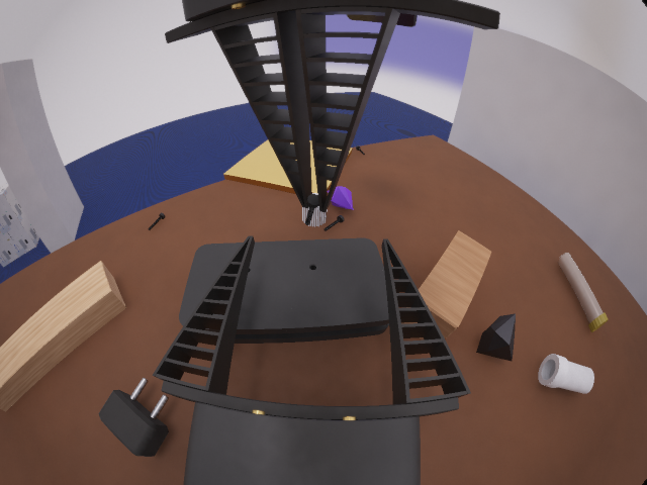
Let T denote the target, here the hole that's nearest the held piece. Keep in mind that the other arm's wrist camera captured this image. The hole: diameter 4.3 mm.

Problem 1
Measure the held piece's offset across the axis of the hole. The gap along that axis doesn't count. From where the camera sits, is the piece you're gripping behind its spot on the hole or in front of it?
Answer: Behind
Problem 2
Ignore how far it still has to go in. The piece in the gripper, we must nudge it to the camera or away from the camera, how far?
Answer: To the camera, 1.8 mm.
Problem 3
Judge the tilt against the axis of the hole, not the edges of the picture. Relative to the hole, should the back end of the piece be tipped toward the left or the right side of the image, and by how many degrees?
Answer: Toward the left side, 8.0 degrees
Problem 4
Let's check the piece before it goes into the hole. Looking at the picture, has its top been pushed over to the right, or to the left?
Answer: Right
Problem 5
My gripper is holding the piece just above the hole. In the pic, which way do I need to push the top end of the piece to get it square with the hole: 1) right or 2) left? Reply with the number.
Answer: 2
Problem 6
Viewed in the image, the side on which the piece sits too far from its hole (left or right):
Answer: Left
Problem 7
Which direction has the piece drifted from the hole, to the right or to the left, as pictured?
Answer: It has drifted to the left.
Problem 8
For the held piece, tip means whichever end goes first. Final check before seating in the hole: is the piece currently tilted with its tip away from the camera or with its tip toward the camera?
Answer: It is tilted with its tip 18.0° away from the camera.
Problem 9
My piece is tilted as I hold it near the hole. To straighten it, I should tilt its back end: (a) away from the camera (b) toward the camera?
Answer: a
